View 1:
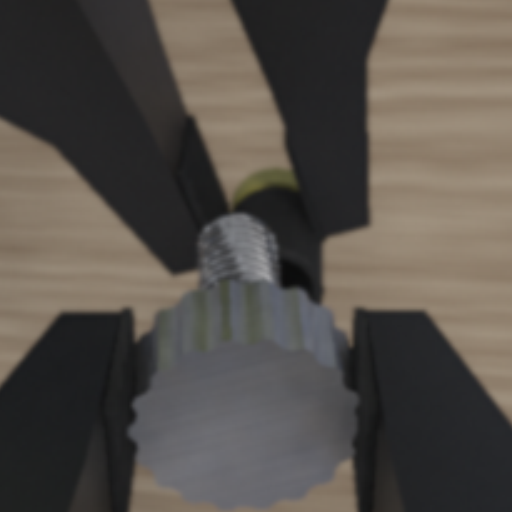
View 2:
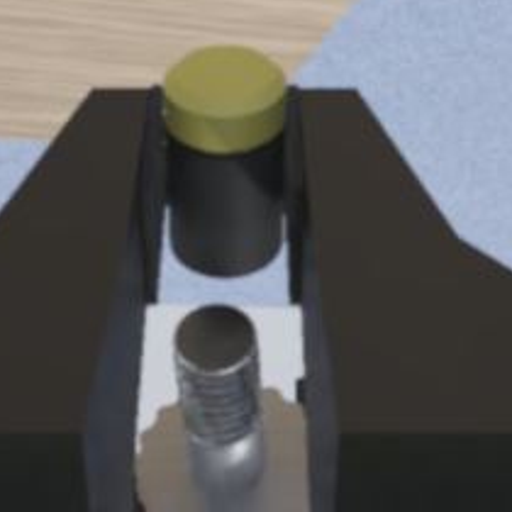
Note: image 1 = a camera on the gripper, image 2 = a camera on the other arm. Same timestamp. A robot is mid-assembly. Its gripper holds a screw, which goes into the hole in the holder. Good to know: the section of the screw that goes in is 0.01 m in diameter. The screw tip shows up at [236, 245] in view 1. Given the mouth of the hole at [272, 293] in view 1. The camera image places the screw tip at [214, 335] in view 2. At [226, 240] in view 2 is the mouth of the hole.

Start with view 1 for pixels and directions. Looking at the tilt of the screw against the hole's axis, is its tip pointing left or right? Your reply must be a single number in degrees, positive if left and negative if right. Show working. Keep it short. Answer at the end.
Tip at [236, 245]
30 mm back along its center line: [245, 412]
If it were straight, that would be at [221, 399]
The difference has a component of 25.0 px right
At about 9.64 px/mm, that's 25.0 / 9.64 = 2.6 mm
Its rear end leans asin(2.6 / 30) = 5° that way, so its tip points left
So: 5
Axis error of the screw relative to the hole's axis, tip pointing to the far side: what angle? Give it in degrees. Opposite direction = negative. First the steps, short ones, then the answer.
If it were straight, the screw would be seen about 32° from end-on
It's seen about 35° from end-on
Its rear end leans 35 - 32 = 3° to the far side, so its tip points to the near side
So: -3
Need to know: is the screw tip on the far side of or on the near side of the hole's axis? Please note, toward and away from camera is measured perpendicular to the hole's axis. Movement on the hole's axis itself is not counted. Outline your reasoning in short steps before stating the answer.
View 1: tip at [236, 245], hole at [272, 293]
View 2: tip at [214, 335], hole at [226, 240]
Let g be the gap along the axis, d the offset away from view 1's camera, and s the offset to the right in view 1
s ≈ -5.1 mm
In view 1 it looks -5.8 mm out along the axis: 0.56 g + 0.82 d + 0.02 s = -5.8
In view 2 it looks 10.3 mm out along the axis: 0.75 g - 0.62 d - 0.23 s = 10.3
Solving: g = 4.1 mm, d = -9.8 mm
So: Near side
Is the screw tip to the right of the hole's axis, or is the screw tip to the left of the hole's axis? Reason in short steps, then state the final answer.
Tip at [236, 245], hole at [272, 293]
Gap along the axis ≈ 4.1 mm
Pushed straight in, it lands at [238, 228]
Its miss has a component of 38.9 px left
Scale that way ≈ 7.6 px/mm
Offset = 38.9 / 7.6 = 5.1 mm
So: Left
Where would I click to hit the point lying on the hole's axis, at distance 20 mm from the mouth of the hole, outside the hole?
[268, 389]
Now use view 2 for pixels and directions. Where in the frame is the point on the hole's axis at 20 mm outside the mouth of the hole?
[227, 363]
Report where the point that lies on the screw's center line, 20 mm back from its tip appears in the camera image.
[226, 447]
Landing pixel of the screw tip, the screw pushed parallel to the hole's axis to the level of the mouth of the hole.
[213, 307]
